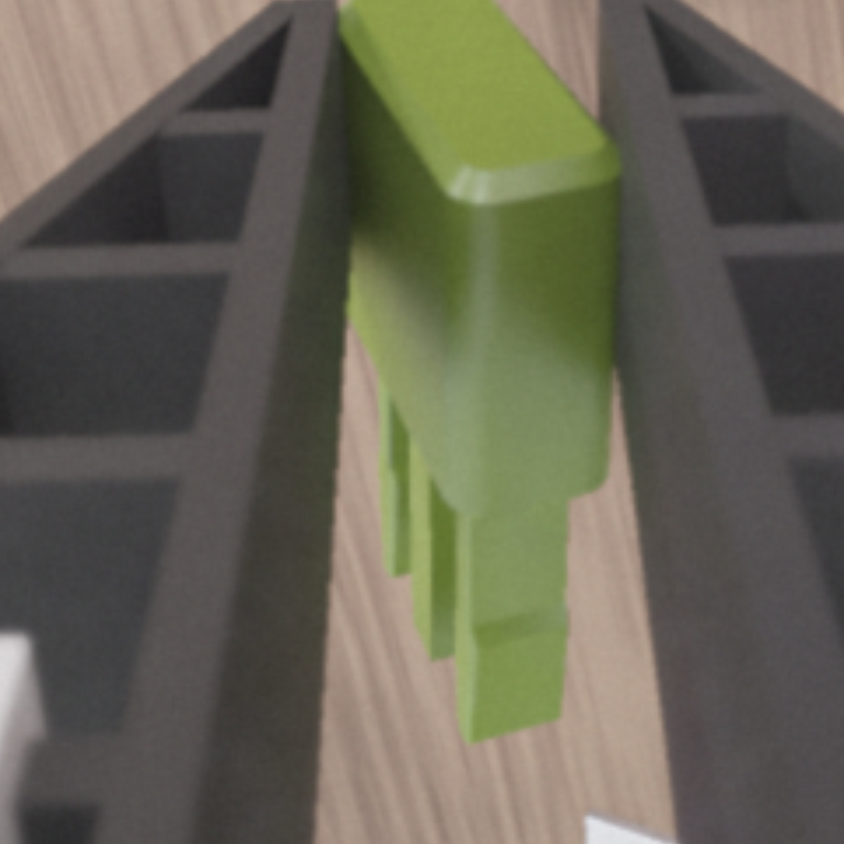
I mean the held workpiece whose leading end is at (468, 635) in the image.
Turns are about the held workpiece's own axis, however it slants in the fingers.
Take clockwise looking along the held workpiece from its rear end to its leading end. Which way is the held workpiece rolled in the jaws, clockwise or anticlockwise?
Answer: anticlockwise
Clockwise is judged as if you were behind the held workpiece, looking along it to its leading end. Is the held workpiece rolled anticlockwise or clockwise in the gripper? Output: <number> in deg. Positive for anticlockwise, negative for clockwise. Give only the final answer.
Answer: 19.1
